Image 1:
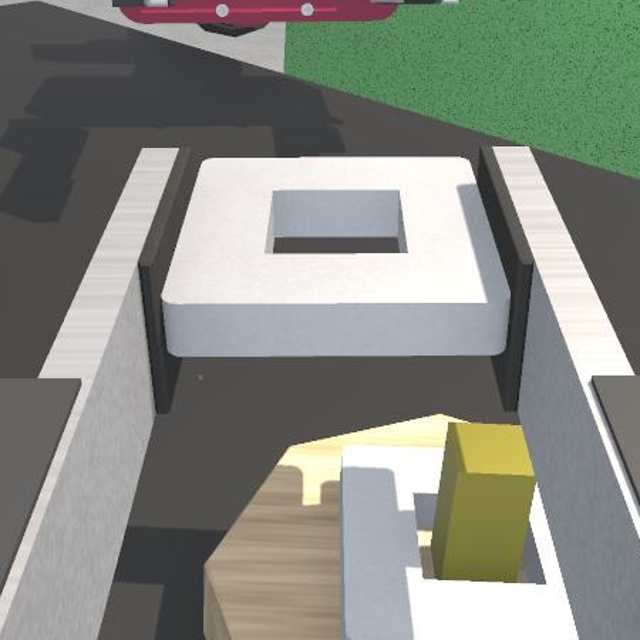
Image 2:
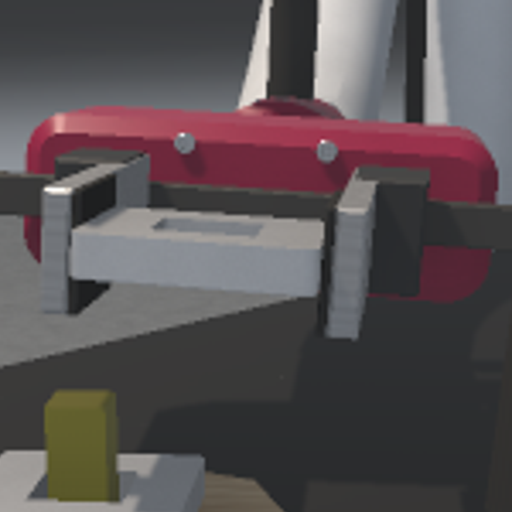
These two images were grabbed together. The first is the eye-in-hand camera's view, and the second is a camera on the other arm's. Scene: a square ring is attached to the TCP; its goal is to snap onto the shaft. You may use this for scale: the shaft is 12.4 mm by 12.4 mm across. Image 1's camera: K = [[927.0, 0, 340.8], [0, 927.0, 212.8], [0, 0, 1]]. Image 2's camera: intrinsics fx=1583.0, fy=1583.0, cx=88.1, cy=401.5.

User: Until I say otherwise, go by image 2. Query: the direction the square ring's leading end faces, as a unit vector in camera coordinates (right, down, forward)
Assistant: [-0.05, 0.97, 0.23]

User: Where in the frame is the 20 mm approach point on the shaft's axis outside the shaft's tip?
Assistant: (77, 302)

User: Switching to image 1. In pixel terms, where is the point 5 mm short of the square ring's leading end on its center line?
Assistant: (336, 240)

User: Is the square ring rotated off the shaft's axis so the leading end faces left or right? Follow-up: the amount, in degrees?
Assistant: Right, 4°

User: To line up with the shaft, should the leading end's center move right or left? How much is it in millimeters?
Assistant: Right, 27 mm

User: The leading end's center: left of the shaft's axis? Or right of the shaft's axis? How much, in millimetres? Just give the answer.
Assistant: Left, 27 mm

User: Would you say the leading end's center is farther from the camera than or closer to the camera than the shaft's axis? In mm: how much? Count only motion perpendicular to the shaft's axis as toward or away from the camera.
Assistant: Farther, 1 mm

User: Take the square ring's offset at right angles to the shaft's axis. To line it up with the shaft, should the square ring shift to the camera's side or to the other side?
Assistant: the camera's side

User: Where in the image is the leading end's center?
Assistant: (336, 268)

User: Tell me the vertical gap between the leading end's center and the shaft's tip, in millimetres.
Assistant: 28 mm

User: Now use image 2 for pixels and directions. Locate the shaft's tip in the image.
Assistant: (80, 399)

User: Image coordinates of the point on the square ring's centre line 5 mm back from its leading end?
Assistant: (207, 244)

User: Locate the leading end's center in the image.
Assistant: (205, 270)

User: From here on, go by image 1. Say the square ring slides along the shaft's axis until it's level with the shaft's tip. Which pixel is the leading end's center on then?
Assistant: (324, 418)

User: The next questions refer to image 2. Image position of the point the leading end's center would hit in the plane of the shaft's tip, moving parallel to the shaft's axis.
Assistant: (207, 409)

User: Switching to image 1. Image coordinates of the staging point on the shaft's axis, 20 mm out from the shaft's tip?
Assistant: (509, 341)

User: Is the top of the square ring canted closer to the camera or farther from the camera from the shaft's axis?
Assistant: Closer

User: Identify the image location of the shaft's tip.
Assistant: (491, 447)

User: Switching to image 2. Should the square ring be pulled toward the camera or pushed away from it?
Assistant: pushed

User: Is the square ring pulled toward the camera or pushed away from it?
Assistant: pulled
